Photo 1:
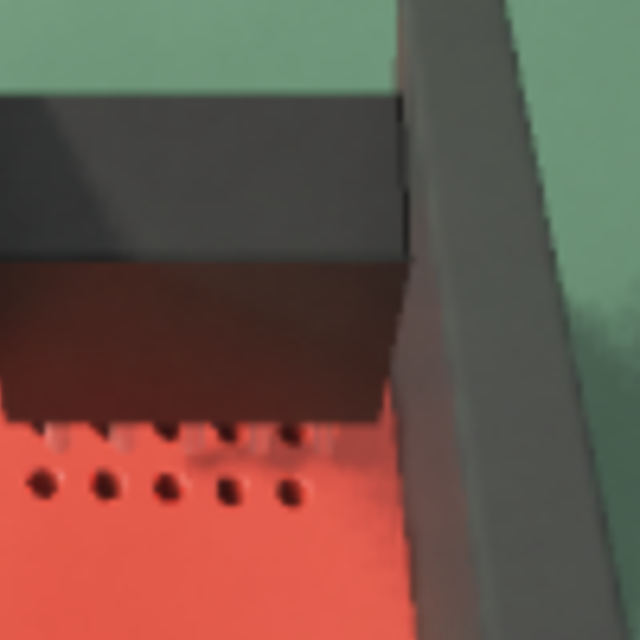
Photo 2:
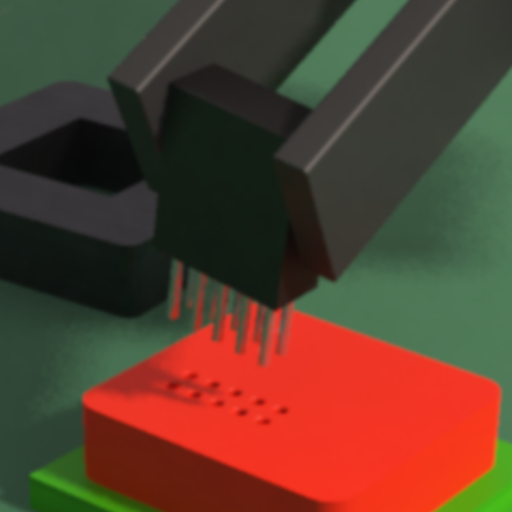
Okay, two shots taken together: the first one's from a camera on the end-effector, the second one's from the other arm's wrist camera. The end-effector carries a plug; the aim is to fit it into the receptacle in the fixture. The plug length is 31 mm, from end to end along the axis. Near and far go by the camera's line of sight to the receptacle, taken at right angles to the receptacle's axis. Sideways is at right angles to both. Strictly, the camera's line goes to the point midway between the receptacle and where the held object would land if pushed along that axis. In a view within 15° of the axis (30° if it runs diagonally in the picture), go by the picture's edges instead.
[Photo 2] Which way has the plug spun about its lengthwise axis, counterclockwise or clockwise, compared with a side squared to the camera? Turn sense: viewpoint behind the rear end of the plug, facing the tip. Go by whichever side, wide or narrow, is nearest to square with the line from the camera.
Clockwise
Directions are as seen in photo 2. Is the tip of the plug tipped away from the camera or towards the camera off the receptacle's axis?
Away
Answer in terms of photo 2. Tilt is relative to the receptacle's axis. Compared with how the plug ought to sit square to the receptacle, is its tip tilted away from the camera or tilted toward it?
Away from the camera
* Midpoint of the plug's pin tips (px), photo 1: (192, 409)
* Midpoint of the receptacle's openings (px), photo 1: (170, 455)
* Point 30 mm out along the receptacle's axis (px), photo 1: (257, 273)
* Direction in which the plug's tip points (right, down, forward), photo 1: [0.00, 0.53, 0.85]
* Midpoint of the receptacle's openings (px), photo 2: (226, 397)
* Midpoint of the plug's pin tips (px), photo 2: (226, 334)
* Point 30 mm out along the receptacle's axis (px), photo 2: (228, 167)
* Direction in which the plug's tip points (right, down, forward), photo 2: [-0.15, 0.80, 0.58]
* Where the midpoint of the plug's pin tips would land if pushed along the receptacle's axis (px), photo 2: (225, 397)
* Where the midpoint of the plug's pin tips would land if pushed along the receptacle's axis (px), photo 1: (170, 454)
